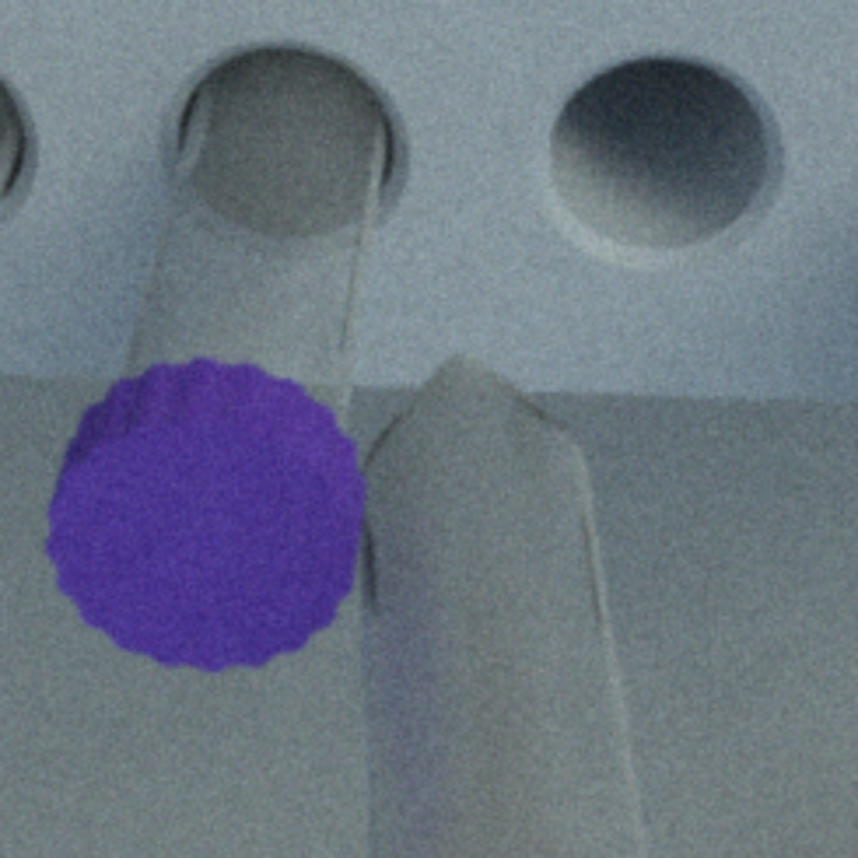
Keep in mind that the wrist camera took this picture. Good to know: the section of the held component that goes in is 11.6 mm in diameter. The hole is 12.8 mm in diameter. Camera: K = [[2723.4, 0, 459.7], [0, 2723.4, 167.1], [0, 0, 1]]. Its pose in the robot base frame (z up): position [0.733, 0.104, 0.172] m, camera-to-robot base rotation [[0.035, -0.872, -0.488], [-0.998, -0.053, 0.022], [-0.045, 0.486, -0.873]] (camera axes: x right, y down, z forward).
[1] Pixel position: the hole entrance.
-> [658, 163]

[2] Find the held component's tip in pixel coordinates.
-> [463, 374]

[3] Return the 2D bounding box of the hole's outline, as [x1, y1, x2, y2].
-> [549, 65, 768, 257]

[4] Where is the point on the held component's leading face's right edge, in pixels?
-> [490, 374]

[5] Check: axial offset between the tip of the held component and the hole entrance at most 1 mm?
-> no

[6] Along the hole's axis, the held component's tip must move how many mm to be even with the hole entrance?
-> 16 mm

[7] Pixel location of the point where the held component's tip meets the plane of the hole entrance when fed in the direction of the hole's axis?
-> [475, 222]

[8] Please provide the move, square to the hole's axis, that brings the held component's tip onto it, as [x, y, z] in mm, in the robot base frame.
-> [4.6, -10.4, 0.0]

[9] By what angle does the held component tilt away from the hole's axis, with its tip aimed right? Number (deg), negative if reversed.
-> -5

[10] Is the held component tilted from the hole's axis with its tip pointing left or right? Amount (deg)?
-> 5 deg left

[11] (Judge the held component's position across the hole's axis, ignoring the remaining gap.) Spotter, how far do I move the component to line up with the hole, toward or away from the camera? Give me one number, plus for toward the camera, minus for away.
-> +4 mm

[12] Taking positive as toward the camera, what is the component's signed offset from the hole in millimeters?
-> -4 mm

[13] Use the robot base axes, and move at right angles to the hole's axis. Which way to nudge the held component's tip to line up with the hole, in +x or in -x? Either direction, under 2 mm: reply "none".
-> +x

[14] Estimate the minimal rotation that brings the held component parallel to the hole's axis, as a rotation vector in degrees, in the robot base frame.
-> [-5, -1, 0]

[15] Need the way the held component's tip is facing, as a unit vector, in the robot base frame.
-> [-0.01, 0.09, -1.00]
